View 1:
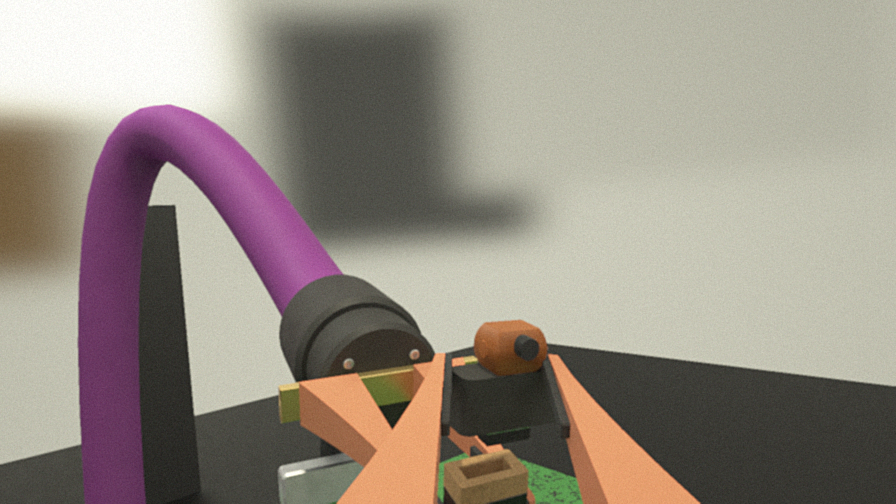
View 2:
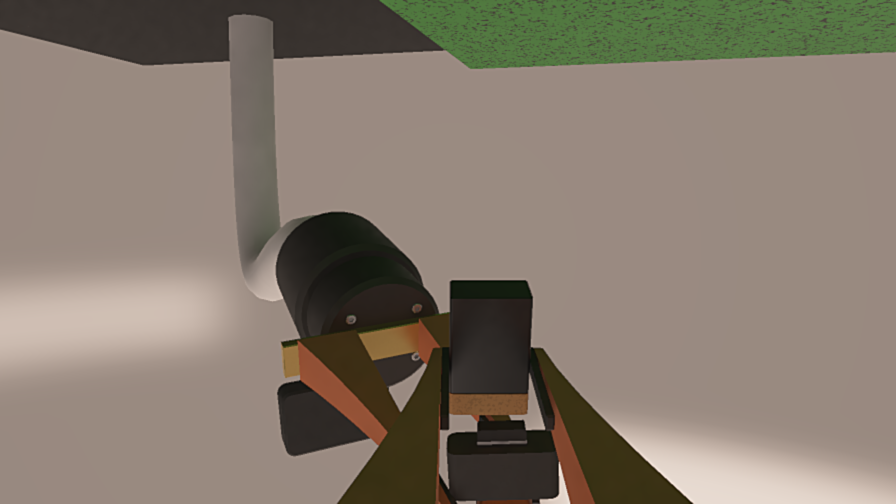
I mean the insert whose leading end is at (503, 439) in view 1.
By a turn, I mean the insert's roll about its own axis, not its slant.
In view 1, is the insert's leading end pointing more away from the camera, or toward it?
Away
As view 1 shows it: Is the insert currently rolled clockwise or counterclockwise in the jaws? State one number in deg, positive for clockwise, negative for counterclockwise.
-27
